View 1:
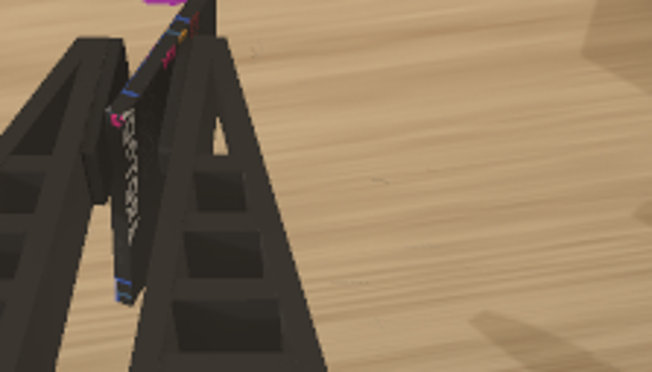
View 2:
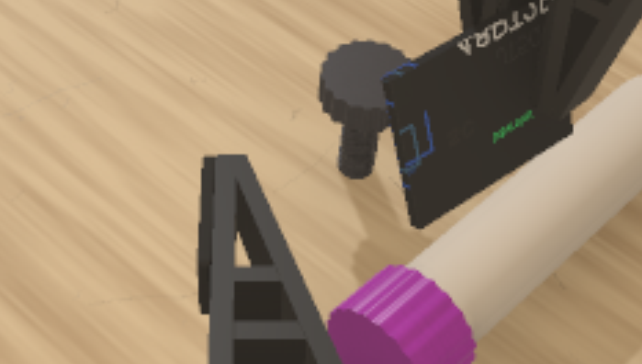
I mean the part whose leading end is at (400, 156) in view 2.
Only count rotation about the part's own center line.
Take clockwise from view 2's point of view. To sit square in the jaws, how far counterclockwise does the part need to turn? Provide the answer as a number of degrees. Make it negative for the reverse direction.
-18

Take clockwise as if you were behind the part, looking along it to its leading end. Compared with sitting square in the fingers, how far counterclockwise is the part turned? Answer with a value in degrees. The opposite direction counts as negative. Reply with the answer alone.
-18

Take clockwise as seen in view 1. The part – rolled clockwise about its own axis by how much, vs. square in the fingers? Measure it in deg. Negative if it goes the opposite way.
+18

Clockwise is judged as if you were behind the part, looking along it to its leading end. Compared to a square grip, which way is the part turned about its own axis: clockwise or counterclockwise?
Clockwise
